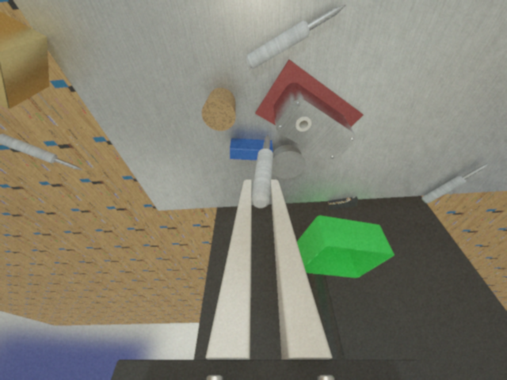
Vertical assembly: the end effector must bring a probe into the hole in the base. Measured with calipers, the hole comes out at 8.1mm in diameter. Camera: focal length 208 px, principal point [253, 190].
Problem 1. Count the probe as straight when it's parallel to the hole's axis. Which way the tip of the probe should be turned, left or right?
It should be turned to the left.

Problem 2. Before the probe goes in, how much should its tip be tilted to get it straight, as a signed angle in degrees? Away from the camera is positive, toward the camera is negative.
-3°

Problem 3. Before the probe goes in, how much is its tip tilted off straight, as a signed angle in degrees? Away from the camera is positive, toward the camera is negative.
+3°

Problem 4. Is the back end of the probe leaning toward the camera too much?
Yes

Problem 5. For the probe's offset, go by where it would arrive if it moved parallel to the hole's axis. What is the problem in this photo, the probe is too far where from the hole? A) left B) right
A

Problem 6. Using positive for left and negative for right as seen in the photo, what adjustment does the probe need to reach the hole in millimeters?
-32.7 mm
